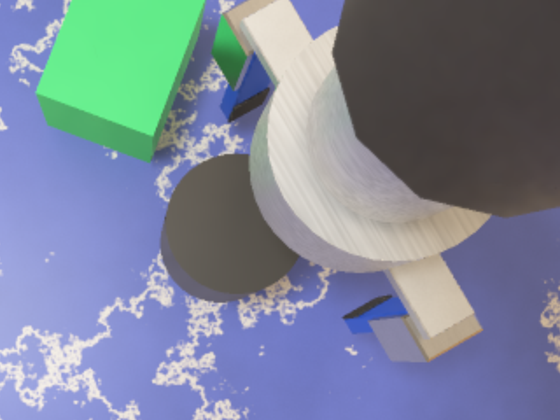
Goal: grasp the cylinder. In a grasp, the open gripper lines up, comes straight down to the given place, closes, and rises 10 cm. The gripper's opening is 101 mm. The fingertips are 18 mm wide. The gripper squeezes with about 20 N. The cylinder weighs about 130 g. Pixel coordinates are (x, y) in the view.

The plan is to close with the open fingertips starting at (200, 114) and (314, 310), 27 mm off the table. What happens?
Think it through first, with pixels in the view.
Way in: clear.
The fingers overlap it by 28 mm from their tips.
Width at the pads: 54 mm
Once gripped, the pads press on it about 15° from head-on.
Weight: about 130 g
Center of mass: (227, 234), 17 mm horizontally from the middle of where it's gripped
The pads can hold that.
Answer: It's held firmly, and lifts cleanly.
